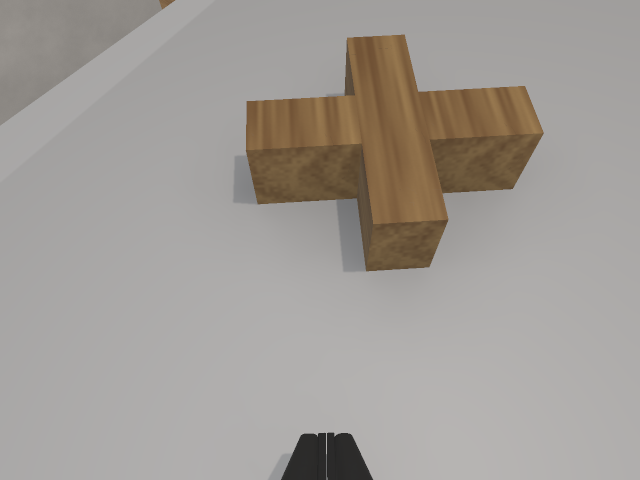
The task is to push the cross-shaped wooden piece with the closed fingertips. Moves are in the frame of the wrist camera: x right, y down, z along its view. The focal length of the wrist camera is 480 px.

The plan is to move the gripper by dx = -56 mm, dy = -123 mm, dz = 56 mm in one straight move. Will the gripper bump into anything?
No
